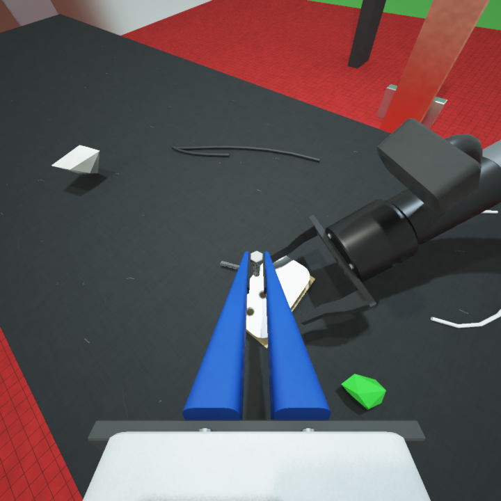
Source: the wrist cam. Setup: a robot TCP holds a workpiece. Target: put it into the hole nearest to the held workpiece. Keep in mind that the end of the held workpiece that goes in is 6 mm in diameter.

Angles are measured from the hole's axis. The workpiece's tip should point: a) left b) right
b
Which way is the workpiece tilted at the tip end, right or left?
Left
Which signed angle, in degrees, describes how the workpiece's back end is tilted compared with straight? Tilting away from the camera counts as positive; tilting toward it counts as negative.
+5°
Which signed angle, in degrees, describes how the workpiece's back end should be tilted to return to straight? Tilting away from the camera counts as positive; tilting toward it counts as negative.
-5°
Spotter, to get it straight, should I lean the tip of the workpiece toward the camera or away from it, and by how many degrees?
Away from the camera, 5°
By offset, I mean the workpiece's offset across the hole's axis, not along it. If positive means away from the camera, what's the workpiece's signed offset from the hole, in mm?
+6 mm
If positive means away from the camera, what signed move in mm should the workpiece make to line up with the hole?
-6 mm
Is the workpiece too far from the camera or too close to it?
Too far from the camera, by 6 mm.
